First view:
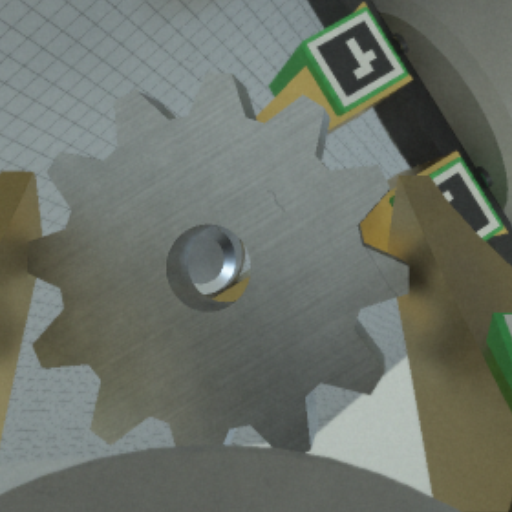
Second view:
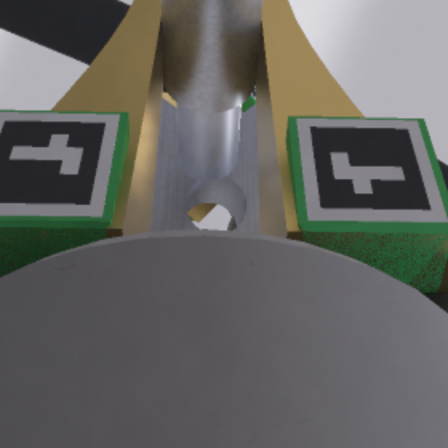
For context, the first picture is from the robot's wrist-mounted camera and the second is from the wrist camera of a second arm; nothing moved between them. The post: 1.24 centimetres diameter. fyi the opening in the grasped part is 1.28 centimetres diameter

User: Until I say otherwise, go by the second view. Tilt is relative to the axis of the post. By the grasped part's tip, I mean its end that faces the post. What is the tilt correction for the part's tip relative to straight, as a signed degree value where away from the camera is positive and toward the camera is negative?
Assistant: +10°
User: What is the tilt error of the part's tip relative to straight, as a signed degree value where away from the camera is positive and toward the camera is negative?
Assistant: -10°
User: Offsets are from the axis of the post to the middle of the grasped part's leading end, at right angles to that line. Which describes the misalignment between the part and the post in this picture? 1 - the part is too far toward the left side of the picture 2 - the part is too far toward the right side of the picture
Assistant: 2
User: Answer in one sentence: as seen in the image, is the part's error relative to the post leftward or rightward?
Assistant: Its error is rightward.
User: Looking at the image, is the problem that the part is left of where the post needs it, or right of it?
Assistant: It's right of it.
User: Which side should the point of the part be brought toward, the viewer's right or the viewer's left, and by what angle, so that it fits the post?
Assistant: The viewer's left, 5°
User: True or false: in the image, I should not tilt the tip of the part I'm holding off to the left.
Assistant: False
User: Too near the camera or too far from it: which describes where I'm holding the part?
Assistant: Too near the camera.
